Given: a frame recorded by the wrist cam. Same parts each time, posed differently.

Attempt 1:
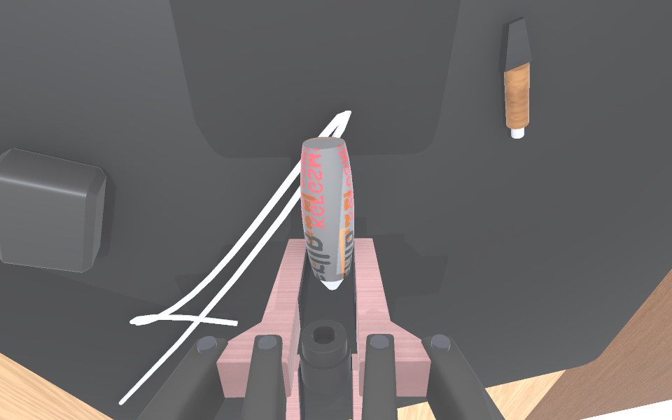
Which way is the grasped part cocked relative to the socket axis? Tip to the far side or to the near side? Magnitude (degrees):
0 deg

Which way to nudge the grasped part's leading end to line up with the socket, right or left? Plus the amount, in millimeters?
Left, 4.5 mm

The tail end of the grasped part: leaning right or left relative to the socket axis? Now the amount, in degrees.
Left, 1 deg

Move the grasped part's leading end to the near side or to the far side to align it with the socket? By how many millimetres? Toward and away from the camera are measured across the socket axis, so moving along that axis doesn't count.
Far side, 4.7 mm
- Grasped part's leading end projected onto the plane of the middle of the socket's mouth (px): [334, 342]
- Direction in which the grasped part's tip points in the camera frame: [0.04, 0.88, 0.46]

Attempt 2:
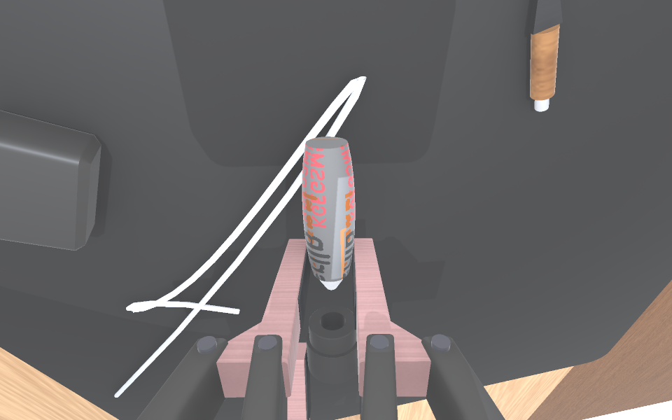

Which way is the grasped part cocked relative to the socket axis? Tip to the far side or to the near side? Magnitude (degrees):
0 deg

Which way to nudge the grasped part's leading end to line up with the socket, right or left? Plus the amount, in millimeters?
0.0 mm

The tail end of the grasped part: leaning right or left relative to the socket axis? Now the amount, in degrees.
0 deg

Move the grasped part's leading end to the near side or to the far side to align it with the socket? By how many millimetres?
0.0 mm
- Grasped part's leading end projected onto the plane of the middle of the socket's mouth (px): [332, 320]
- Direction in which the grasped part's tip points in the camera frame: [0.01, 0.89, 0.46]

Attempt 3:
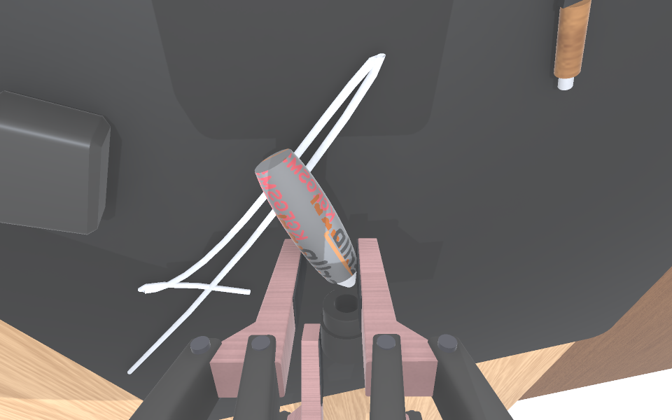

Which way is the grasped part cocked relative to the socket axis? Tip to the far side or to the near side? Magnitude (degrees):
Far side, 1 deg

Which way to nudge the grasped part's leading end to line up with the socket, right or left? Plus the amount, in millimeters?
Left, 1.6 mm

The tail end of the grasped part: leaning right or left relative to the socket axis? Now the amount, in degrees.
Left, 25 deg

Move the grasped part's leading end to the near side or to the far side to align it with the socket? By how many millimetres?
Far side, 1.9 mm
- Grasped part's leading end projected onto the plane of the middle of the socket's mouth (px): [350, 306]
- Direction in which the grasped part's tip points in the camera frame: [0.44, 0.76, 0.47]

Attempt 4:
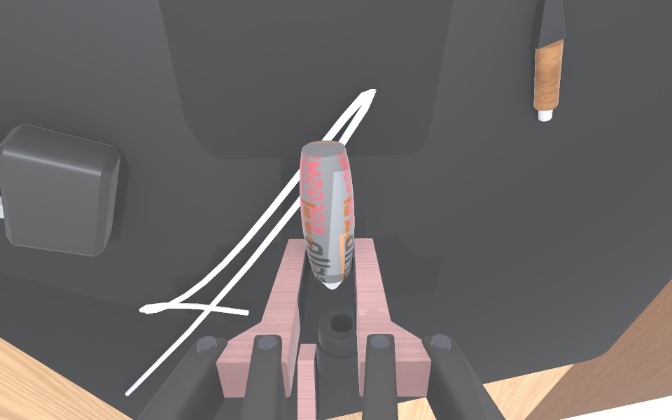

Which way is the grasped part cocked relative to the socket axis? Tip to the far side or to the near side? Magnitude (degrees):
Far side, 5 deg

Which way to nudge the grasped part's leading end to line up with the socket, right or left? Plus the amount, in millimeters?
Right, 3.3 mm

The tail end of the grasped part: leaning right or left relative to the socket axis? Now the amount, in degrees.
Left, 1 deg

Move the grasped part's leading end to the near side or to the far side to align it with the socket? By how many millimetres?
Far side, 2.0 mm
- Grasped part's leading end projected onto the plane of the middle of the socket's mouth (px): [333, 326]
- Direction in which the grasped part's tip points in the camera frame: [0.04, 0.84, 0.54]

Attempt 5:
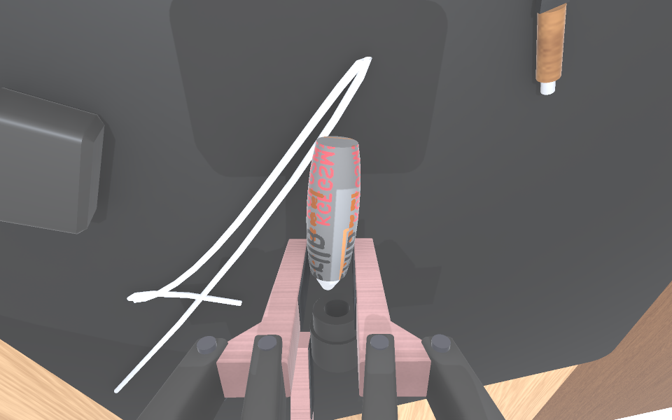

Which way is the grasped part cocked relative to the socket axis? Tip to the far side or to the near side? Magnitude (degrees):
0 deg

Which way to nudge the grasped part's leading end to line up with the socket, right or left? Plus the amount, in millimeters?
Right, 3.5 mm

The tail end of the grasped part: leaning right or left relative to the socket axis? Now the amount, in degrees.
Right, 5 deg

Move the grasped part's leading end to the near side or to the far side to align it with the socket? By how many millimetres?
Far side, 1.1 mm
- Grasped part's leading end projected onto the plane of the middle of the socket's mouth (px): [328, 310]
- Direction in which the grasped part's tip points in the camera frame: [-0.07, 0.89, 0.44]

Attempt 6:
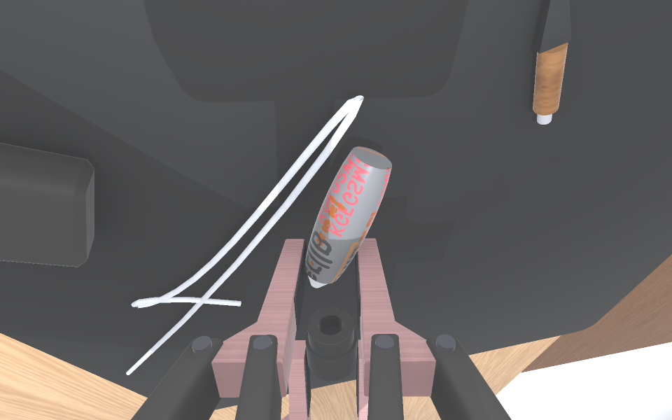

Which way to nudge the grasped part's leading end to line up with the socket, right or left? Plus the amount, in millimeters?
Right, 5.1 mm

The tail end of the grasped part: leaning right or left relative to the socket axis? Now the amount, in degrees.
Right, 21 deg

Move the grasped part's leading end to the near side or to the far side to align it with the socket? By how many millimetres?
Near side, 0.6 mm
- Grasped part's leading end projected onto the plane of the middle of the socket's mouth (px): [318, 324]
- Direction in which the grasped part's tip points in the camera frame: [-0.34, 0.78, 0.52]

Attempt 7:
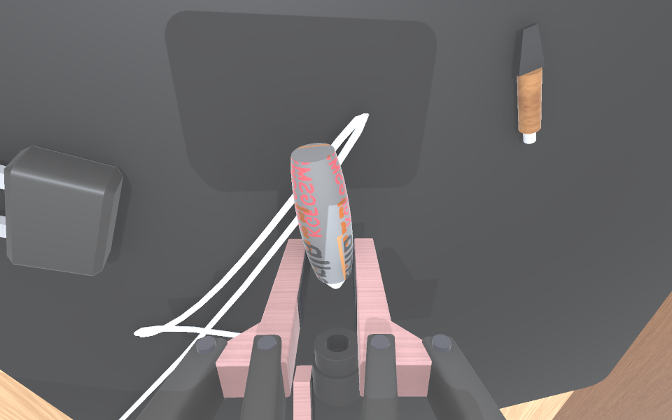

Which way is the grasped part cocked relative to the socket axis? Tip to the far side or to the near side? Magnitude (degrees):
Far side, 11 deg

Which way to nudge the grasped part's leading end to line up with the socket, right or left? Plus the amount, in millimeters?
0.0 mm

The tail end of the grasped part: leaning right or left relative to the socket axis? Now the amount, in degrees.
Left, 6 deg

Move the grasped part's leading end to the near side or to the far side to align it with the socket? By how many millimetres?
0.0 mm
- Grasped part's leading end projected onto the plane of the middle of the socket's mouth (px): [337, 343]
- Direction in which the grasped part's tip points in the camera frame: [0.12, 0.81, 0.57]

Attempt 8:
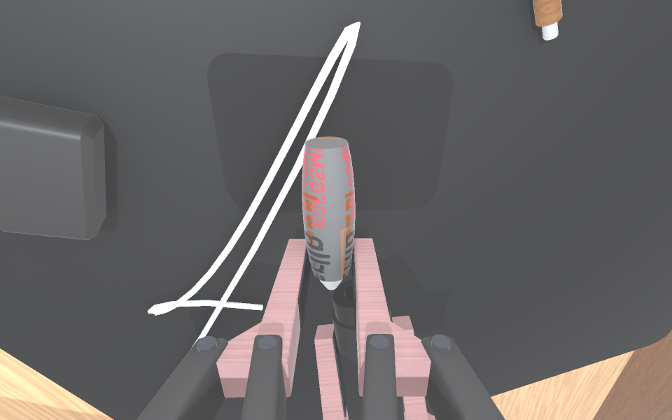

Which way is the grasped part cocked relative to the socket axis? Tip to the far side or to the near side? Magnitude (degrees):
Far side, 5 deg

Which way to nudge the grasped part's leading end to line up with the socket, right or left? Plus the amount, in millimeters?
Right, 9.7 mm

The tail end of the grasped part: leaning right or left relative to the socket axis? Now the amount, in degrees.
Right, 7 deg

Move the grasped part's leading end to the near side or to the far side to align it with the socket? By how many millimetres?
Near side, 3.4 mm
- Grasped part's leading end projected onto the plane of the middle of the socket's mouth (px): [332, 291]
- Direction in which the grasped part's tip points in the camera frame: [0.01, 0.89, 0.46]
